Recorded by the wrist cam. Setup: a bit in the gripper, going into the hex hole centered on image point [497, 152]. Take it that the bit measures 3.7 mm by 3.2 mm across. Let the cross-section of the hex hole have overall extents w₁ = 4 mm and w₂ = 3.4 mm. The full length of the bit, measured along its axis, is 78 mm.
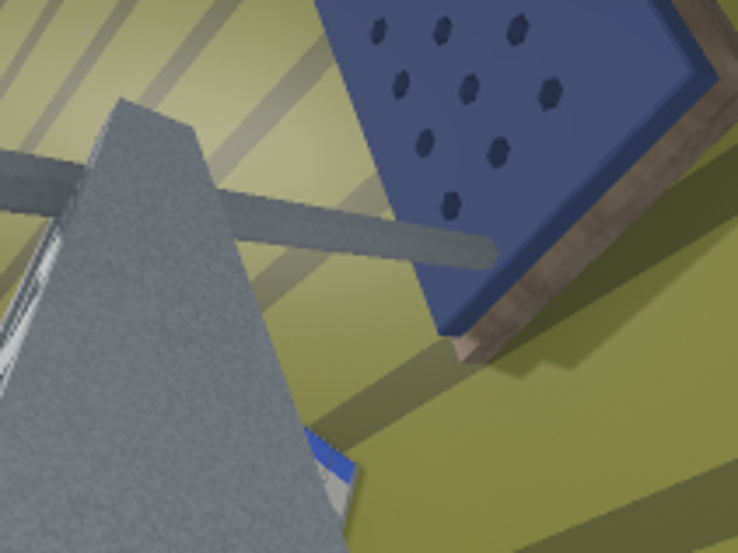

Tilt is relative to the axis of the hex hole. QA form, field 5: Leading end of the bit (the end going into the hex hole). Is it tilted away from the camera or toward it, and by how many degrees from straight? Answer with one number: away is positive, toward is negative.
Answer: 25.7°
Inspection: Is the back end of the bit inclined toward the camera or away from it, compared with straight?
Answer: The back end is inclined 25.7° toward the camera.
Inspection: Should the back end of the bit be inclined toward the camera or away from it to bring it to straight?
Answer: The back end should be inclined 25.7° away from the camera.
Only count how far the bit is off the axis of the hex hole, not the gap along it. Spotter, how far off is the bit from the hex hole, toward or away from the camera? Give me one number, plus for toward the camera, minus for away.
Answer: +12.9 mm
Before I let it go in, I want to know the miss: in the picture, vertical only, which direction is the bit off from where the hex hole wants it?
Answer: Down
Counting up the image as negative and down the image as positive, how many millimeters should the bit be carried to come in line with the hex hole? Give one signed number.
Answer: -11.4 mm
